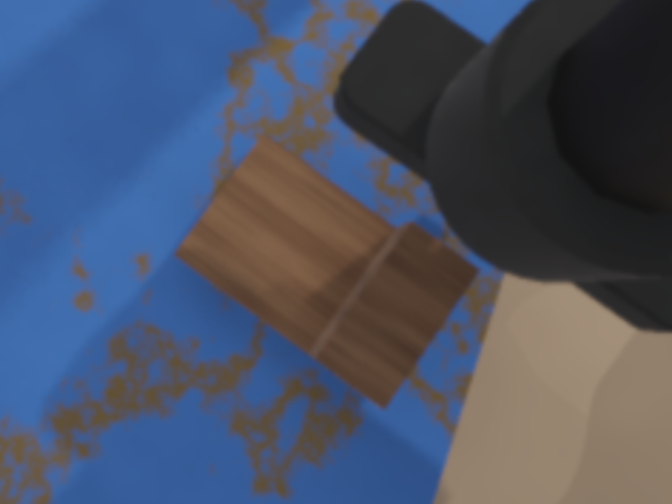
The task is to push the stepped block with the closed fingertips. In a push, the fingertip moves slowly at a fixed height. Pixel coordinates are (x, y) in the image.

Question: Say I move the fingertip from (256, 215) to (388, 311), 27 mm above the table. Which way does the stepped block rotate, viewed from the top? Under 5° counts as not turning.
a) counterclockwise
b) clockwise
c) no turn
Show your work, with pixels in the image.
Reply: In the image, it goes mostly right.
The center of mass is at (350, 287). Projected to the push's height, it's at (354, 286).
The push's line passes through the center of mass.
Pushing right, through the center of mass, slides it with almost no turn.
Answer: c
